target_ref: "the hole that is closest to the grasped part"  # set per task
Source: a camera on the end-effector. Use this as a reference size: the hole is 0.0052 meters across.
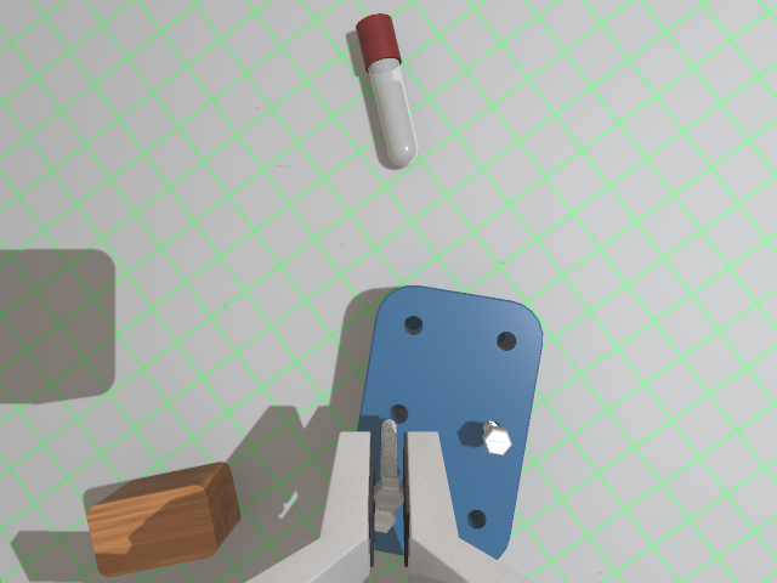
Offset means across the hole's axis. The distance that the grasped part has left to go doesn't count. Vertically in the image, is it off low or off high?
Low
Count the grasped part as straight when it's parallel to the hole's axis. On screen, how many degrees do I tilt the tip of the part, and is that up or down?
18°, down
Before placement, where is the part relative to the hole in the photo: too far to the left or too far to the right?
It's too far to the left.
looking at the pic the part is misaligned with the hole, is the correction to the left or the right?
to the right
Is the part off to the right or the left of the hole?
It's off to the left.
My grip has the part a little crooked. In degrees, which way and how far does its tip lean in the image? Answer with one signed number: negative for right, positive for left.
3°
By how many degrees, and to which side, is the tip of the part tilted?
3° to the left
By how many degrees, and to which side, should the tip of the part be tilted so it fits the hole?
3° to the right
